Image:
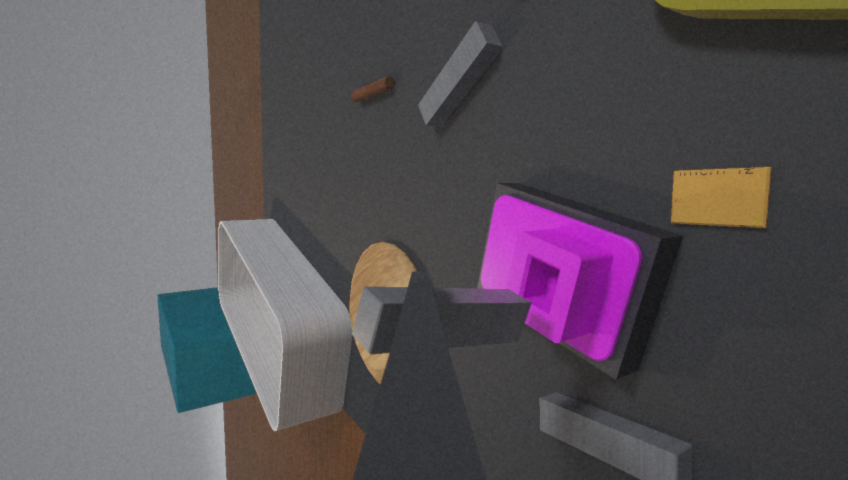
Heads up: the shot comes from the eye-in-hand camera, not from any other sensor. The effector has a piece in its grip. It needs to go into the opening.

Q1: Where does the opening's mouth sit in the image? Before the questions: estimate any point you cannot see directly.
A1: (538,285)

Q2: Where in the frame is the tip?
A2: (514,315)

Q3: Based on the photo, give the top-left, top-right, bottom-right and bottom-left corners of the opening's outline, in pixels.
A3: (529,257), (557,270), (546,314), (520,299)

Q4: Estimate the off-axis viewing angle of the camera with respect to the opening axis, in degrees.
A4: 42

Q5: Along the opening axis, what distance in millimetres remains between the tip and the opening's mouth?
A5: 13 mm

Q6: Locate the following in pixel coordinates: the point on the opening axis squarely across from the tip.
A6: (512,290)

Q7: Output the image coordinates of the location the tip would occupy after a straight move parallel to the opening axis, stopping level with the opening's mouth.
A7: (540,309)

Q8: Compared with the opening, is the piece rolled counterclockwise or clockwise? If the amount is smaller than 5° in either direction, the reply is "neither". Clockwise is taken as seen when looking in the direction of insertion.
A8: neither

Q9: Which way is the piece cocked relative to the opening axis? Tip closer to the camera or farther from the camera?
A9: farther

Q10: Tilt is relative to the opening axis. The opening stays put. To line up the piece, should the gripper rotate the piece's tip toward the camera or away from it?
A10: Rotate the tip 5° toward the camera.

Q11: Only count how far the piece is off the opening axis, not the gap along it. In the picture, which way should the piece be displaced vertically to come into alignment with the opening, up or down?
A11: Up

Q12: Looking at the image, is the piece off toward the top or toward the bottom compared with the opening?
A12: It's off toward the bottom of the image.

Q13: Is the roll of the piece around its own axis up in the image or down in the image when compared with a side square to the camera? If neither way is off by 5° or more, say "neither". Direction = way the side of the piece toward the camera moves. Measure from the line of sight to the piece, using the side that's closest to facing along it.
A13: down

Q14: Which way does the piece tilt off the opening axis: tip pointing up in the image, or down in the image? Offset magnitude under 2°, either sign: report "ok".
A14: down

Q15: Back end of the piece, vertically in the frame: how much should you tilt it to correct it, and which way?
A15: 7°, down

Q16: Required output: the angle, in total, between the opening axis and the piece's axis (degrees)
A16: 9
